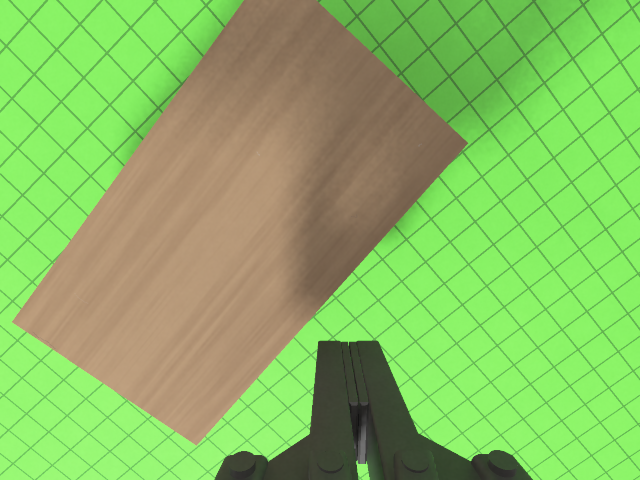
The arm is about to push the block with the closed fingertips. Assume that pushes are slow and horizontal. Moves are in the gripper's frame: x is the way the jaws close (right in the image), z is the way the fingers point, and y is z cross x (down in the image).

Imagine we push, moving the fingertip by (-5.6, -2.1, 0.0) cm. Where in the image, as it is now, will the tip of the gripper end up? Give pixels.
(153, 300)

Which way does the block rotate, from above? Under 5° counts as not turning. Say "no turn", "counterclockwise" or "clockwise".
clockwise

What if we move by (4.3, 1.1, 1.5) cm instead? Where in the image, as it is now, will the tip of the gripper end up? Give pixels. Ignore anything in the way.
(467, 370)

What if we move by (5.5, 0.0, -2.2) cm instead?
(577, 412)

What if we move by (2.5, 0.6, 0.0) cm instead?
(430, 382)

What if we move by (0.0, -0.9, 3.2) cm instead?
(341, 298)

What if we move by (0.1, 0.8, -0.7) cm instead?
(353, 405)
